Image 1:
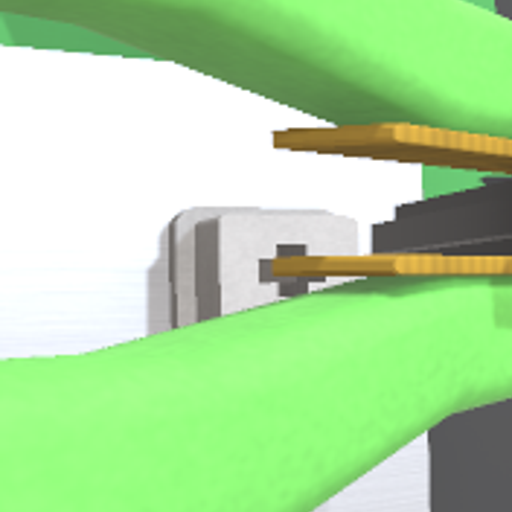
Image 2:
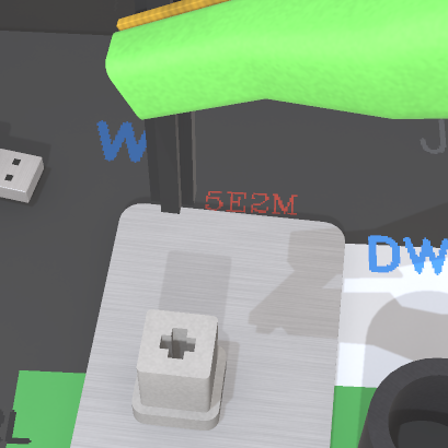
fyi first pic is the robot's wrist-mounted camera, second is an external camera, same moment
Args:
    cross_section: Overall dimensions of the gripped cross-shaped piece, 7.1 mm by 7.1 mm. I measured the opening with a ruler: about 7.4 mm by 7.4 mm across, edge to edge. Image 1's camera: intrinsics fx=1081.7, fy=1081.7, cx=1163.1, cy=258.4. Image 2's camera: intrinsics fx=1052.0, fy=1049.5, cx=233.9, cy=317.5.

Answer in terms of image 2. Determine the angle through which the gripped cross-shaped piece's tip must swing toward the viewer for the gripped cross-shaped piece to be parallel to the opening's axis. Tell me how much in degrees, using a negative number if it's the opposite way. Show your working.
If it were straight, the gripped cross-shaped piece would be seen about 38° from end-on
It's seen about 37° from end-on
Its rear end leans 38 - 37 = 1° toward the viewer, so its tip points away from the viewer
Answer: 1
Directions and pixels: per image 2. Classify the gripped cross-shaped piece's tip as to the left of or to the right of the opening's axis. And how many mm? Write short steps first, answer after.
Tip at x=173, y=195, opening at x=177, y=343
Gap along the axis ≈ 52.8 mm
Pushed straight in, it lands at x=181, y=352
Its miss has a component of 3.5 px to the right
Scale that way ≈ 4.78 px/mm
Offset = 3.5 / 4.78 = 0.7 mm
Answer: right, 0.7 mm
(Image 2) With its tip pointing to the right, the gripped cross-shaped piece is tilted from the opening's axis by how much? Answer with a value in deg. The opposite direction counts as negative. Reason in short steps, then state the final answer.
Tip at x=173, y=195
10 mm back along its center line: x=171, y=157
If it were straight, that would be at x=171, y=156
The difference has a component of 0.1 px to the left
At about 6.34 px/mm, that's 0.1 / 6.34 = 0.0 mm
Its rear end leans asin(0.0 / 10) = 0° that way
Answer: 0
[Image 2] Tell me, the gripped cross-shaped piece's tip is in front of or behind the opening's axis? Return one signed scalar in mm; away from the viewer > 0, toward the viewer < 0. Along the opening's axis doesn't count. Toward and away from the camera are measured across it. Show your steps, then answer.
Image 2: tip at x=173, y=195, opening at x=177, y=343
Image 1: tip at x=410, y=239, opening at x=292, y=270
Let g be the gap along the axis, d the offset away from image 2's camera, and s the offset to the right in image 2
s ≈ 0.7 mm
In image 2 it looks 24.5 mm out along the axis: 0.5 g + 0.86 d = 24.5
In image 1 it looks -2.2 mm across the axis (down is positive): 0.99 d + 0.11 s = -2.2
Solving: g = 53.0 mm, d = -2.3 mm
Answer: -2.3
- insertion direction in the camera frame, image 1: [-0.78, 0.03, 0.63]
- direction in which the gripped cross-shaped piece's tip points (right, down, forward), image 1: [-0.77, 0.04, 0.63]
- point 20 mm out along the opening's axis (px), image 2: x=174, y=291
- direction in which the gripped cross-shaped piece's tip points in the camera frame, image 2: [-0.02, 0.51, 0.86]
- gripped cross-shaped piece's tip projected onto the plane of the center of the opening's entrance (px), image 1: x=281, y=254
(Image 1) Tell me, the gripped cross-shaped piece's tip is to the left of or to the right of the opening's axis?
left
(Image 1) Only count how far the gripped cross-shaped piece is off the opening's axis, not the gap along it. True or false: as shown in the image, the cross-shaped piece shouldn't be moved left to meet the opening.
True
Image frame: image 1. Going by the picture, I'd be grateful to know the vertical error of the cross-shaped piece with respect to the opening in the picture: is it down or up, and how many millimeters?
Up, 2.1 mm
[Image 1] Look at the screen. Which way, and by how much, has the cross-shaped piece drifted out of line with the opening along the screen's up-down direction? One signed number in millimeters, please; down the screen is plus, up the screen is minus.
-2.1 mm
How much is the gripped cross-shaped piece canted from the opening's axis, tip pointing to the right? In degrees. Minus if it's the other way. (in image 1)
0
